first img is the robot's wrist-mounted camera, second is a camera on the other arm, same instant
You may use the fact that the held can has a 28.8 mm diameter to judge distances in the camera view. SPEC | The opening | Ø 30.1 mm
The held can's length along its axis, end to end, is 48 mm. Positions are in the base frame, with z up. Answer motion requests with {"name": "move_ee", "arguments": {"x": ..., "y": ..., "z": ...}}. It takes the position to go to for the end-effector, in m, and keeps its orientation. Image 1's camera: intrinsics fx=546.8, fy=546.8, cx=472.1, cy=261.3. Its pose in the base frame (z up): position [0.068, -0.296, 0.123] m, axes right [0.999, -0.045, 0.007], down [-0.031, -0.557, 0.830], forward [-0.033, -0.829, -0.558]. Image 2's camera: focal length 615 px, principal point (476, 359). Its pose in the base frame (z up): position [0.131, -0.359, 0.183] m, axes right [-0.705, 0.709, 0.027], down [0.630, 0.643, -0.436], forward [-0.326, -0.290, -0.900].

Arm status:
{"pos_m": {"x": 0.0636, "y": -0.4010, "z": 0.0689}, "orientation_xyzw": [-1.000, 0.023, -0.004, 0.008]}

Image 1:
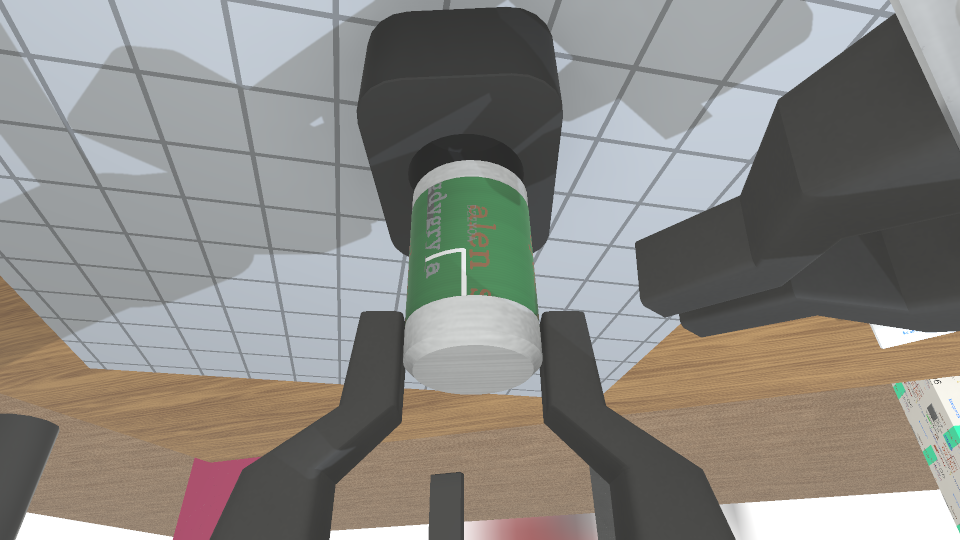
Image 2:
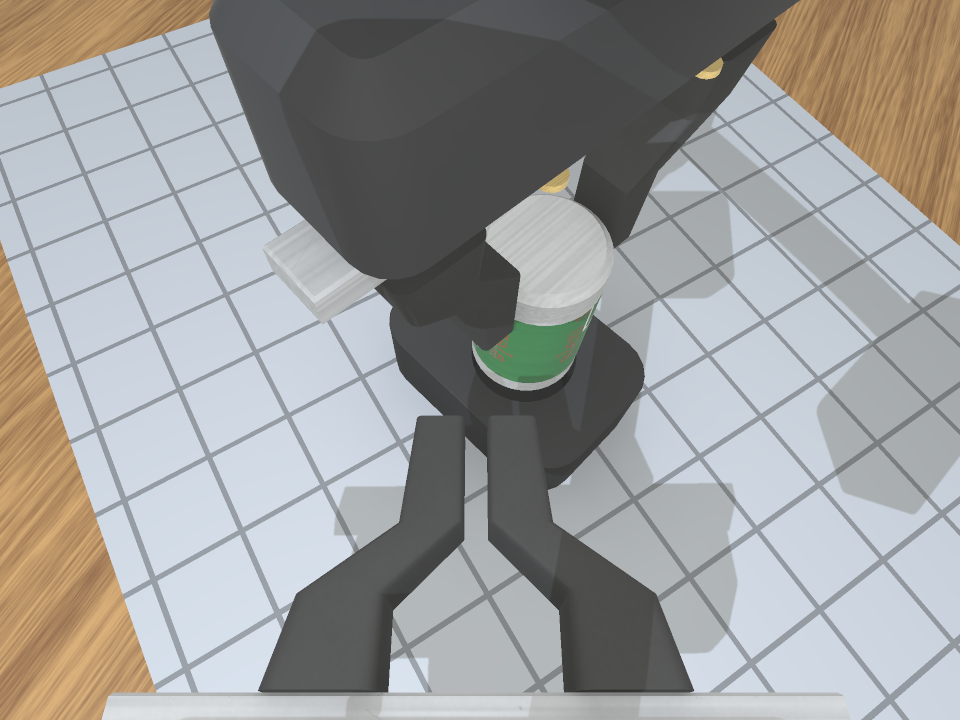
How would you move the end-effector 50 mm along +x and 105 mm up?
{"name": "move_ee", "arguments": {"x": 0.1136, "y": -0.4010, "z": 0.1739}}
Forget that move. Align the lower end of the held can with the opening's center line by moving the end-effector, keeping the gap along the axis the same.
{"name": "move_ee", "arguments": {"x": 0.0626, "y": -0.4008, "z": 0.0689}}
